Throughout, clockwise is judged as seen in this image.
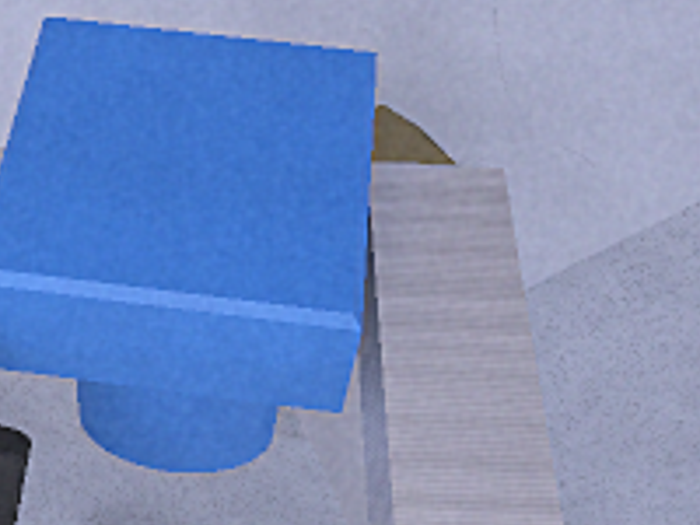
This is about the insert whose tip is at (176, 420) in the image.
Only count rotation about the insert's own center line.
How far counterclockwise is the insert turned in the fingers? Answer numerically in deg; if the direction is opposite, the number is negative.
-5.7
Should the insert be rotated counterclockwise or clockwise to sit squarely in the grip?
counterclockwise
